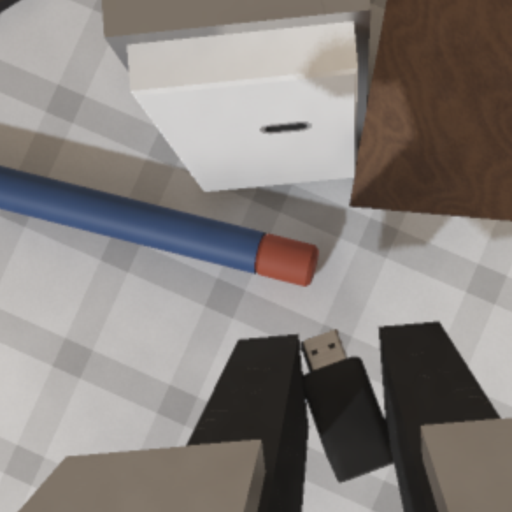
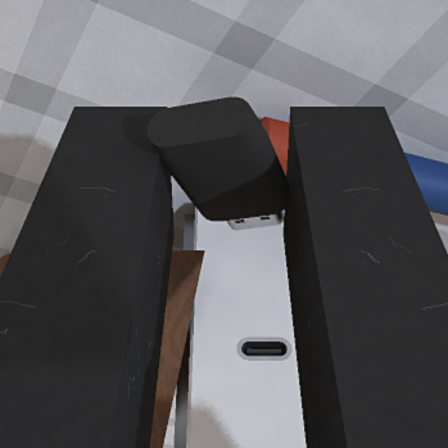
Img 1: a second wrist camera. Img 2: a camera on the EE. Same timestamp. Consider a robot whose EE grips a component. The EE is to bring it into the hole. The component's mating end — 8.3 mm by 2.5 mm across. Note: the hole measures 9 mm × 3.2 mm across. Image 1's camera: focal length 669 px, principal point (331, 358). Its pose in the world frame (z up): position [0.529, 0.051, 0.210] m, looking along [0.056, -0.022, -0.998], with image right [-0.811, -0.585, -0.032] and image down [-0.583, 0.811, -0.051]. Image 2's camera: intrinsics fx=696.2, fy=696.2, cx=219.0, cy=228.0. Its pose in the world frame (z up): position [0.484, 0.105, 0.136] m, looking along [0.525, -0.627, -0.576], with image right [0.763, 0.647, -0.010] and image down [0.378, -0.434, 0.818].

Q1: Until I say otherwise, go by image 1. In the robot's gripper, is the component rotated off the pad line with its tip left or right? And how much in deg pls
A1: 15° left
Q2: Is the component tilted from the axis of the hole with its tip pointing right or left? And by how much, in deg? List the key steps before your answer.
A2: Tip at (318, 336)
20 mm back along its center line: (352, 429)
If it were straight, that would be at (326, 436)
The difference has a component of 25.3 px right
At about 5.11 px/mm, that's 25.3 / 5.11 = 5.0 mm
Its tail end leans asin(5.0 / 20) = 14° that way, so its tip points left
Answer: 14° left
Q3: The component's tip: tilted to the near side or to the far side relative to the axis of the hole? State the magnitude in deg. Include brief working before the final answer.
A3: If it were straight, the component would be seen about 85° from end-on
It's seen about 72° from end-on
Its tail end leans 85 - 72 = 13° to the near side, so its tip points to the far side
Answer: 13° to the far side
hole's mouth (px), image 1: (285, 127)
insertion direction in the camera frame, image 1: [-0.09, -0.99, 0.05]
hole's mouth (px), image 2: (264, 348)
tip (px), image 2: (257, 220)
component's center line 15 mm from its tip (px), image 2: (230, 176)
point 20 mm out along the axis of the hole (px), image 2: (269, 298)
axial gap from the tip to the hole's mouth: 42.9 mm
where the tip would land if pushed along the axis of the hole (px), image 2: (249, 348)
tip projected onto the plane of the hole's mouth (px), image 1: (300, 126)
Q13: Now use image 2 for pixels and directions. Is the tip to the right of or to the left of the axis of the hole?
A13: left
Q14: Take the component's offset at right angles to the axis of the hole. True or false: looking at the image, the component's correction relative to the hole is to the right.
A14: True
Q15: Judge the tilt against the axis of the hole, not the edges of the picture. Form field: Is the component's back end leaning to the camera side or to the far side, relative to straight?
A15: The back end leans 14° to the camera side.
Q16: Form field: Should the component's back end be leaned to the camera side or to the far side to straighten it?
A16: The back end should be leaned 14° to the far side.
